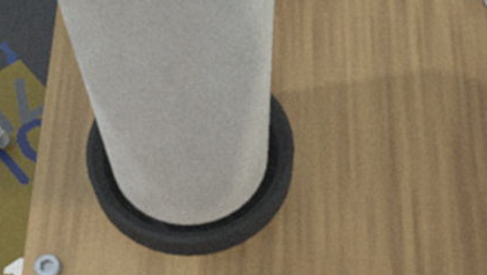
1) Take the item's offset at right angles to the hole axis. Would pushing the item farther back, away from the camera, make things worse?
No

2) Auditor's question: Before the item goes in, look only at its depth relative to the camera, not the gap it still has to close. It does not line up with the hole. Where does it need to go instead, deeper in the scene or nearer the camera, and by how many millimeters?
Deeper in the scene, 1.7 mm
